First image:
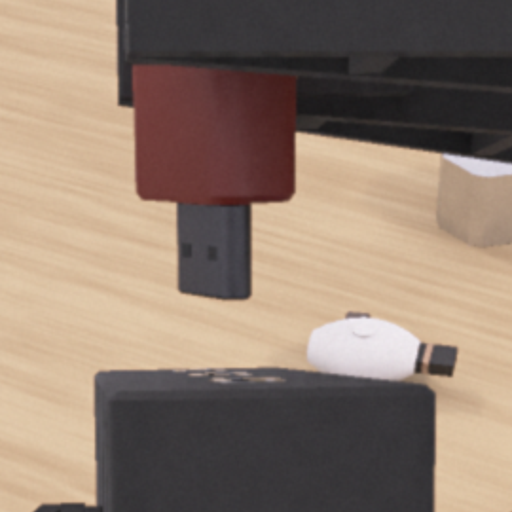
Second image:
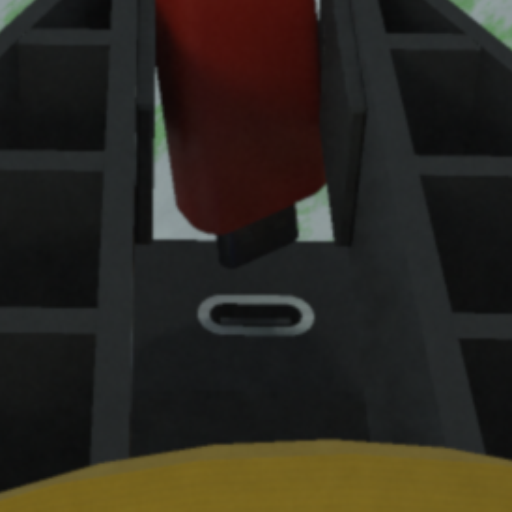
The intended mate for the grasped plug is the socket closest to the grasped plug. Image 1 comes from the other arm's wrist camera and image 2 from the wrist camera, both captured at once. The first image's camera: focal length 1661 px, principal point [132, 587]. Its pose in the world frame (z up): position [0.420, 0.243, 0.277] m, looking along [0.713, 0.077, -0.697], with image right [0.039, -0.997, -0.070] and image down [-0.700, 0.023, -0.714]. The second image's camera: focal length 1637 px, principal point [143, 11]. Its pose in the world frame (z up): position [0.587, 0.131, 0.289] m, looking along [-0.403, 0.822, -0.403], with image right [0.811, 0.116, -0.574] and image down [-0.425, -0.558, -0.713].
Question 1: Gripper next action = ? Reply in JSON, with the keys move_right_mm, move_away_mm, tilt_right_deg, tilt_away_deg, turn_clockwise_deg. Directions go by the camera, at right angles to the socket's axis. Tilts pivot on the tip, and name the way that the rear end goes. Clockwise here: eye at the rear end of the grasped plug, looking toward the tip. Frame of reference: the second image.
{"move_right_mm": 0.1, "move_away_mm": -2.4, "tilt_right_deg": 8, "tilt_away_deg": 0, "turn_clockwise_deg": 27}

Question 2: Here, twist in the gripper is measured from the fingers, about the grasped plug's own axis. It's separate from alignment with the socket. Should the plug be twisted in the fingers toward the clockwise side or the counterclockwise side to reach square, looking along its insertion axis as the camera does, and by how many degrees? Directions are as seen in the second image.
the clockwise side, 27 degrees

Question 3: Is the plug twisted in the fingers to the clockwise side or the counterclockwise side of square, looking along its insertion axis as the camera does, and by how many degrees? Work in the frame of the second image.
the counterclockwise side, 27 degrees
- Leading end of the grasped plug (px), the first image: [214, 296]
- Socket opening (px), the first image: [246, 380]
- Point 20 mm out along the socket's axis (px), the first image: [243, 107]
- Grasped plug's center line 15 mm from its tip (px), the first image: [212, 87]
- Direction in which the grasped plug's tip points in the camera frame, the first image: [0.02, 0.96, 0.28]
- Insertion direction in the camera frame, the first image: [0.02, 0.99, 0.15]
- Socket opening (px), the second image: [255, 315]
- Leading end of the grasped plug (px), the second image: [259, 249]
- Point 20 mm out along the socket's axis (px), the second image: [267, 153]
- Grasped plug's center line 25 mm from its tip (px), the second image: [235, 33]
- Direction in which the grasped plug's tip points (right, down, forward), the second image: [0.12, 0.82, 0.56]
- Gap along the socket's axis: 6 mm
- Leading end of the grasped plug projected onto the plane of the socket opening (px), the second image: [256, 297]
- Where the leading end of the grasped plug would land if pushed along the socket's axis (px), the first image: [214, 380]
